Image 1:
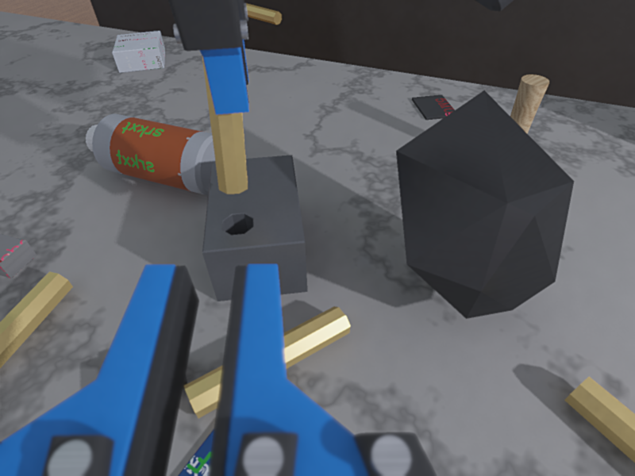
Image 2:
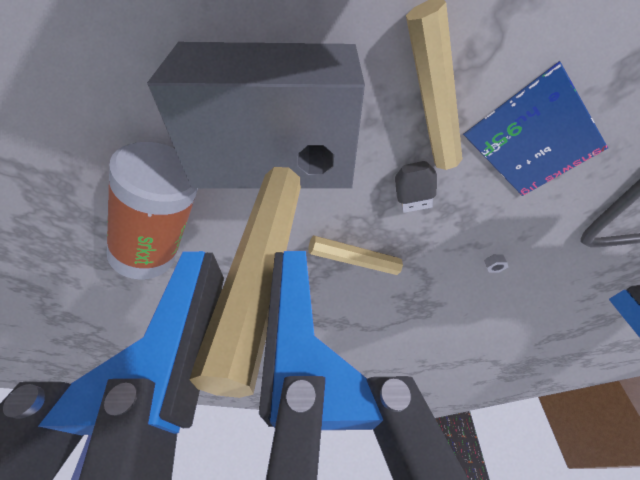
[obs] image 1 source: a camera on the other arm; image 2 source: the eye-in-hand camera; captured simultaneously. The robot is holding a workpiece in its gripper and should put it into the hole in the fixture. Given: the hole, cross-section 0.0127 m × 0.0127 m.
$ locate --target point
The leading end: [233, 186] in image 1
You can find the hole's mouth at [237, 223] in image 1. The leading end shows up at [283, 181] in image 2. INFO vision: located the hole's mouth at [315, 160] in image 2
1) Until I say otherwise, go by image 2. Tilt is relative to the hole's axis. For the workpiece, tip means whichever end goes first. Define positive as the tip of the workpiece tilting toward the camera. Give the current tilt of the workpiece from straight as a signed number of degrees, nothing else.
-4
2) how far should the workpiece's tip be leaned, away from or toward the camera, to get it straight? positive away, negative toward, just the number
-4°
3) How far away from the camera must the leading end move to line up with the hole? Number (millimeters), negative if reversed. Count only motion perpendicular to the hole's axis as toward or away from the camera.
-1
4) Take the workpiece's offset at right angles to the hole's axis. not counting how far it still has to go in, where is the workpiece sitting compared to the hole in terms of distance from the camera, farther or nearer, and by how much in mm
farther, 1 mm
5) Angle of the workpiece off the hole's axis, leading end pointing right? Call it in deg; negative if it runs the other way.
7
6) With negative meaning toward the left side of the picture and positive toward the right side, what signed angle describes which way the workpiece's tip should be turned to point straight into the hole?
-7°
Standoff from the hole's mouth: 11 mm
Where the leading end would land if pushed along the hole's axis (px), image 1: [237, 206]
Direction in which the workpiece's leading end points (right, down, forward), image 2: [0.09, -0.72, 0.69]
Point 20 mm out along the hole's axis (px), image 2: [315, 199]
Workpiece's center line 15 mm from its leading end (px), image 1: [230, 153]
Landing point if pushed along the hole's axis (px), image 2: [285, 161]
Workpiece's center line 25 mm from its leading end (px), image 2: [266, 236]
